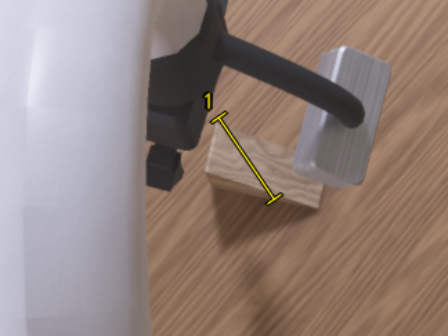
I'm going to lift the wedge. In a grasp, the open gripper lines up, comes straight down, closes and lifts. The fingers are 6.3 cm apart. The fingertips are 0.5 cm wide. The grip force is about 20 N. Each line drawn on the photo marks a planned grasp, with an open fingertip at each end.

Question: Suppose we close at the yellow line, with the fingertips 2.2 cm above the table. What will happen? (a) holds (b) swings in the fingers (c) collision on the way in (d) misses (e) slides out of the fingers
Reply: e
